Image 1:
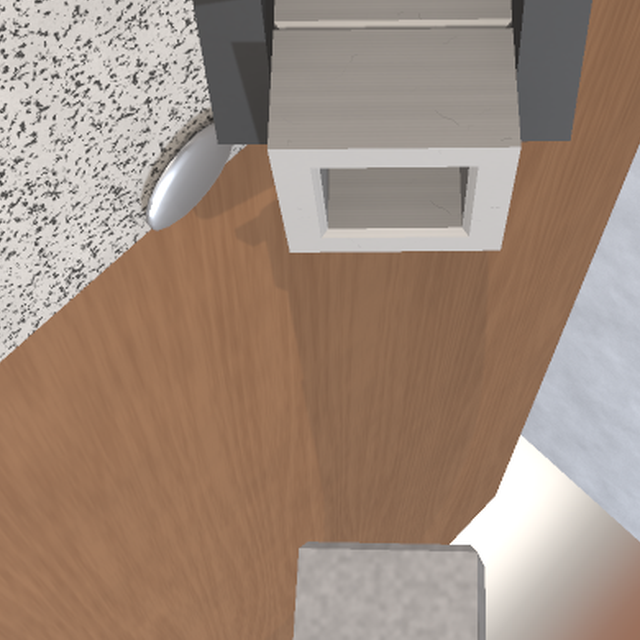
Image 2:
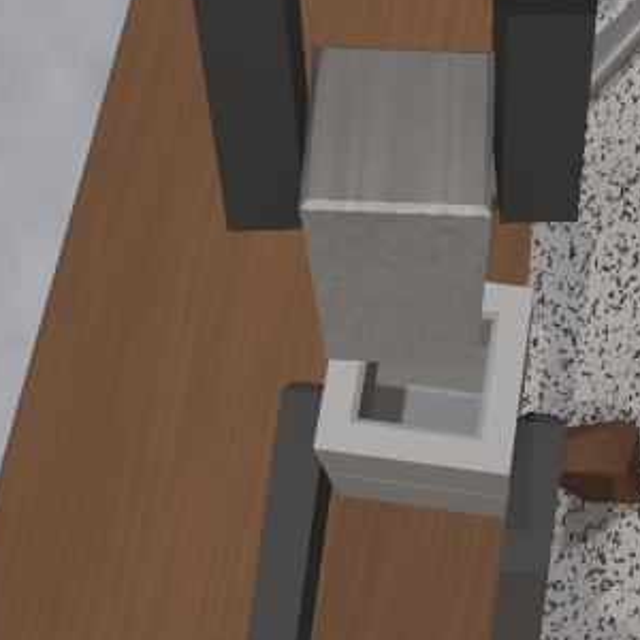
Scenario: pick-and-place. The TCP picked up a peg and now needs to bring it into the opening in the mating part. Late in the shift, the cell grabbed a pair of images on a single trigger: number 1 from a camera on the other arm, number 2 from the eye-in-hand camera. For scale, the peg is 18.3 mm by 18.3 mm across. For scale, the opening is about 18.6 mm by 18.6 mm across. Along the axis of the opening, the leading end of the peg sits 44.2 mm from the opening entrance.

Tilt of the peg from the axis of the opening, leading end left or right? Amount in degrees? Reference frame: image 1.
right, 2°

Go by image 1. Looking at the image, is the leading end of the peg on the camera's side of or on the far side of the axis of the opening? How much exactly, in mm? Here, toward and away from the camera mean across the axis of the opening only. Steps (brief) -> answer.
Image 1: leading end at (397, 551), opening at (394, 204)
Image 2: leading end at (405, 295), opening at (425, 366)
Let g be the gap along the axis, d the offset away from image 1's camera, and s the offset to the right in image 1
s ≈ 0.0 mm
In image 1 it looks 38.0 mm out along the axis: 0.9 g + 0.44 d = 38.0
In image 2 it looks 9.2 mm out along the axis: 0.28 g + 0.91 d + 0.29 s = 9.2
Solving: g = 43.9 mm, d = -3.4 mm
Answer: camera's side, 3.4 mm

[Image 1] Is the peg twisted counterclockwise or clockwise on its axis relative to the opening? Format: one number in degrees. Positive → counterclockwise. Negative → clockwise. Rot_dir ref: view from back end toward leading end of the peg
6

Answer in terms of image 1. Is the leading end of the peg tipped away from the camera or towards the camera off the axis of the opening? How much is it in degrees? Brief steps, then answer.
If it were straight, the peg would be seen about 81° from end-on
It's seen about 85° from end-on
Its back end leans 85 - 81 = 4° away from the camera, so its leading end points towards the camera
Answer: towards, 4°

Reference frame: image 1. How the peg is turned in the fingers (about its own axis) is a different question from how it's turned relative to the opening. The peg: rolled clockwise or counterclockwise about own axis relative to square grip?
clockwise

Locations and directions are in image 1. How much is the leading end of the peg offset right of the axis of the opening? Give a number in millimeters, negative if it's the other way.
0.0

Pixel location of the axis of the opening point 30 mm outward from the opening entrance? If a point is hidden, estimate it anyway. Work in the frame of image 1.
(397, 431)

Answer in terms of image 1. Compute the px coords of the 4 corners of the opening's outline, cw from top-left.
(319, 172), (469, 170), (462, 233), (327, 235)

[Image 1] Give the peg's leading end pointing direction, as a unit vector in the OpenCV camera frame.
[0.03, -0.92, 0.39]

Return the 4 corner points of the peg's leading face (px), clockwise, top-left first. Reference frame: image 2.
(342, 231), (473, 236), (470, 361), (333, 356)

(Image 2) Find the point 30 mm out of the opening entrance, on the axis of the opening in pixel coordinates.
(415, 304)

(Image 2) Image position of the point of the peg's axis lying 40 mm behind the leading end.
(400, 143)

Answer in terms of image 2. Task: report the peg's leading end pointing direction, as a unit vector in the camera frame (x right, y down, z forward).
[-0.02, 0.42, 0.91]

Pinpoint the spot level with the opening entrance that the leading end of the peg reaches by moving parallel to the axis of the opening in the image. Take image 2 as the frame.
(422, 388)

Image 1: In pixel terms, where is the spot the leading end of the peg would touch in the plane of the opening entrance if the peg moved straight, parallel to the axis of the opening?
(394, 192)

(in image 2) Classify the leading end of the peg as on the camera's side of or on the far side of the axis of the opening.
camera's side

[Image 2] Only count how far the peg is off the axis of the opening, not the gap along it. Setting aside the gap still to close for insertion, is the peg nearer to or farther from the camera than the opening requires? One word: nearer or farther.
nearer
